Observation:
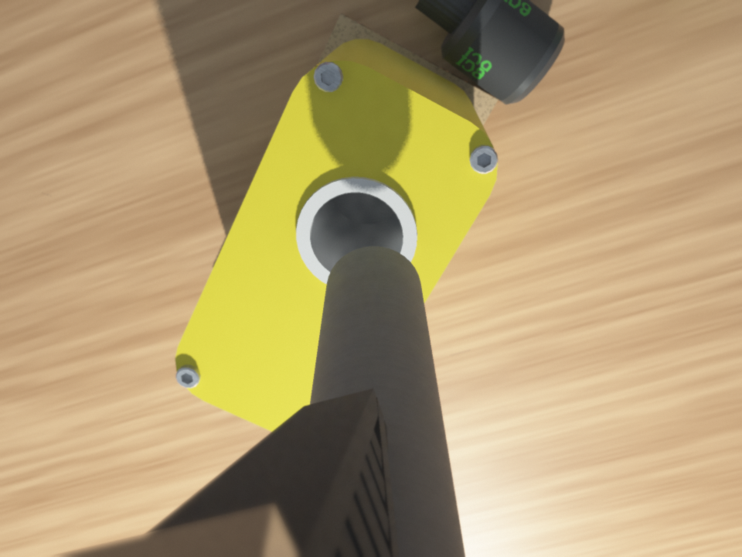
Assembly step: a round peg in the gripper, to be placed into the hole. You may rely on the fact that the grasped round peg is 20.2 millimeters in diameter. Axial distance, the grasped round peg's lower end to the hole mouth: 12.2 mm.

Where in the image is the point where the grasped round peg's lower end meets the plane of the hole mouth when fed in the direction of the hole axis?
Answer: (376, 265)
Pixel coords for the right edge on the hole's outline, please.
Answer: (402, 245)
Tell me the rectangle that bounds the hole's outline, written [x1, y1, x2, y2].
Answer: [309, 192, 403, 280]
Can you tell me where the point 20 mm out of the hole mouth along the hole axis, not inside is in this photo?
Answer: (349, 271)
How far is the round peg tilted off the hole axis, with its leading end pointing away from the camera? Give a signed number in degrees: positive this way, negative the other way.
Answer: 0
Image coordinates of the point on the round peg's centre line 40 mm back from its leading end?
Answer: (374, 389)
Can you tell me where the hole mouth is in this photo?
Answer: (356, 237)
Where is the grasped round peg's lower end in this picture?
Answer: (373, 286)
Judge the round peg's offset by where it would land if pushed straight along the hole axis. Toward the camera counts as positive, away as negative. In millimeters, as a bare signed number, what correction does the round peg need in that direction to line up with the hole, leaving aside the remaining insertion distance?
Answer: 6.0
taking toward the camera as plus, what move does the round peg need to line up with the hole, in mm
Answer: +6.0 mm
